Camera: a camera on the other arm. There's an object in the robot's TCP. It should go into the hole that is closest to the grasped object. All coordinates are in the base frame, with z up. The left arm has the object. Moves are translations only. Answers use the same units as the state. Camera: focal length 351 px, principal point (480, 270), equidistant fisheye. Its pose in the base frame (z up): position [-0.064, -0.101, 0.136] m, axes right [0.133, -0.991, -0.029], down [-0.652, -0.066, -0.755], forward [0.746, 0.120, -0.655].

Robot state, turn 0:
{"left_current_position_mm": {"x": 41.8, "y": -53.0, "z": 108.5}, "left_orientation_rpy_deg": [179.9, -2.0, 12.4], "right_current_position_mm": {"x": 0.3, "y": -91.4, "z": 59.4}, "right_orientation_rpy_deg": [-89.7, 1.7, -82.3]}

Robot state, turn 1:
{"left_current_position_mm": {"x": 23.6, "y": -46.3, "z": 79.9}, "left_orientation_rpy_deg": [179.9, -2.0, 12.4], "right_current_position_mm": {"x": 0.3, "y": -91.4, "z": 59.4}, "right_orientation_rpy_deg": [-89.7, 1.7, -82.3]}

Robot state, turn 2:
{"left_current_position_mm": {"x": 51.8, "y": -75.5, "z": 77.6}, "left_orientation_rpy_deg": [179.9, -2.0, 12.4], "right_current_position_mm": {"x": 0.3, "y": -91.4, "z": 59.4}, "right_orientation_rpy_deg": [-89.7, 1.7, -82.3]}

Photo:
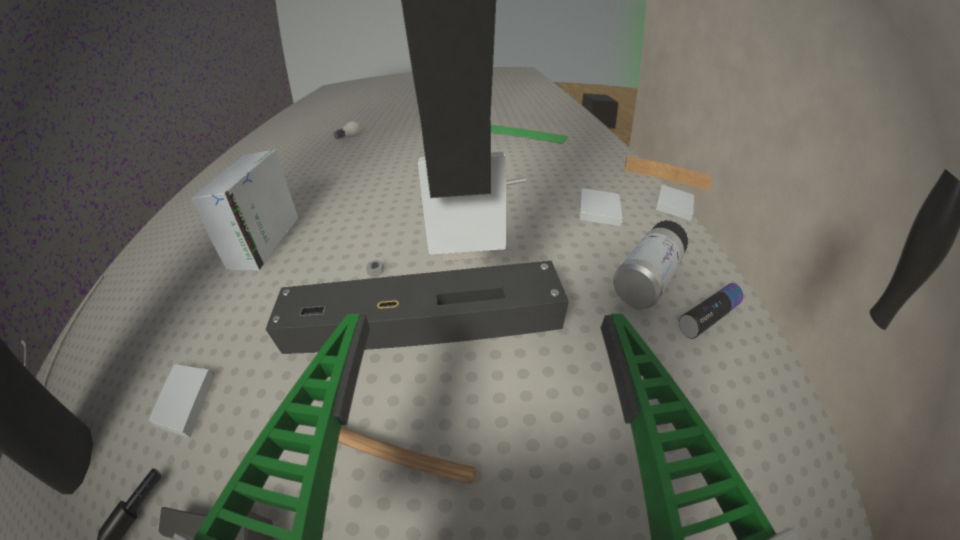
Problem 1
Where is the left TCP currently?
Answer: {"x": 51.8, "y": -75.5, "z": 77.6}

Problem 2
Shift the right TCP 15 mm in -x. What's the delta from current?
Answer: {"x": -15.0, "y": 0.0, "z": 0.0}

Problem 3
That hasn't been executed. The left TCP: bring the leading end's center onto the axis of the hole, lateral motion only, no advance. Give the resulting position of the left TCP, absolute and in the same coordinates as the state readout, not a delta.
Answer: {"x": 51.8, "y": -75.6, "z": 77.6}
